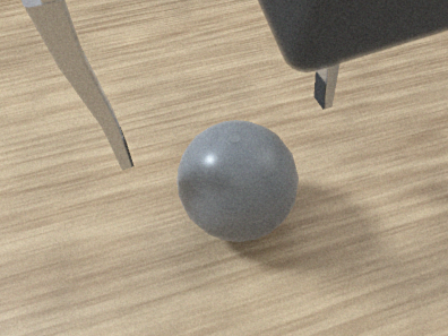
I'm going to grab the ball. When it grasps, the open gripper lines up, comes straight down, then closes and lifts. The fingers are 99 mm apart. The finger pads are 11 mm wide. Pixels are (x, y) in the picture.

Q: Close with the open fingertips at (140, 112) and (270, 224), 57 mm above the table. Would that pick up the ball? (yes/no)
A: no
